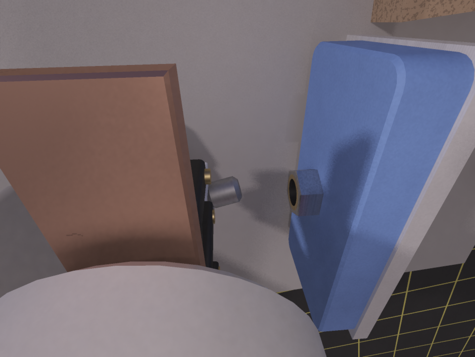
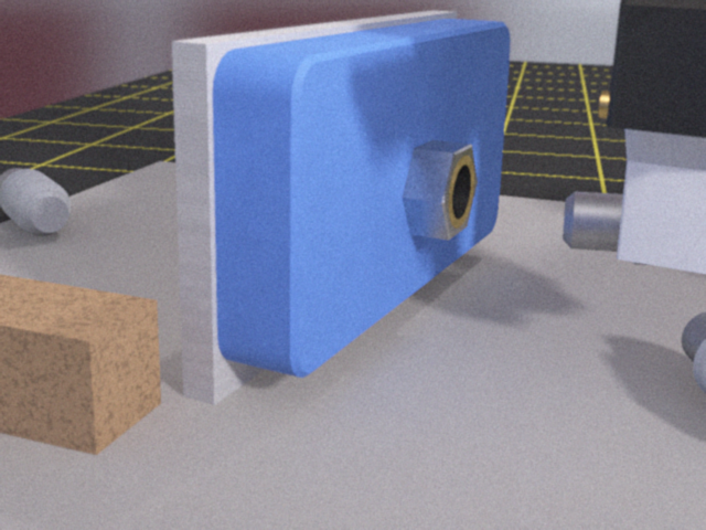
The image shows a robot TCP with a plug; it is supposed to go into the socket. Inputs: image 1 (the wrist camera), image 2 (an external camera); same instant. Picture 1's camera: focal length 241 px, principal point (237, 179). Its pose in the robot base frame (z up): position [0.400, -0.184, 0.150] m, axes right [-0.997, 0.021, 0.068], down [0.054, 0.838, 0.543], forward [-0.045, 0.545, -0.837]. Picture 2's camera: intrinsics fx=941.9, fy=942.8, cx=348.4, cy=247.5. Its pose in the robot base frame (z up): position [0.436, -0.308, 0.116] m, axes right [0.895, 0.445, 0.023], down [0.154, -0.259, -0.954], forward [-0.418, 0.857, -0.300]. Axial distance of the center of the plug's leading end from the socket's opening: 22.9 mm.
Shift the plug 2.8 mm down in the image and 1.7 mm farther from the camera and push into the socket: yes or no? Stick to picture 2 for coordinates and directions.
No. That move goes the wrong way. Swing the plug's tail end 5° down in the image and 13° closer to the camera, pivoting on its tip. Move the plug 2.8 mm up in the image and 1.7 mm farther from the camera. Then guide it straight in.

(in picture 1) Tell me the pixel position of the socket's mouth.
(292, 192)

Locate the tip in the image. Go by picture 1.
(239, 187)

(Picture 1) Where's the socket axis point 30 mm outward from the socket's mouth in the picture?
(223, 196)

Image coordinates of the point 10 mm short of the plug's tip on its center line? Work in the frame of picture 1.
(217, 193)

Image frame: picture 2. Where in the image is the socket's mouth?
(461, 192)

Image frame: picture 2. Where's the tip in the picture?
(564, 219)

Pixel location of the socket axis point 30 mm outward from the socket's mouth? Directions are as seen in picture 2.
(603, 211)

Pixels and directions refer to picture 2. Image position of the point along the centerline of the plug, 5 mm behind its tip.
(589, 221)

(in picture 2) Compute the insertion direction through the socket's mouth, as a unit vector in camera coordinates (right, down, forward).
[-0.90, -0.15, 0.42]

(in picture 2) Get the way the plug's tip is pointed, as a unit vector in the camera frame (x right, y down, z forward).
[-0.98, -0.07, 0.21]

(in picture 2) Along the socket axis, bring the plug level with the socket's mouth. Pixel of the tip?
(457, 204)

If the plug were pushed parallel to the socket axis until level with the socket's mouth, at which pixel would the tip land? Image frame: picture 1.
(291, 184)
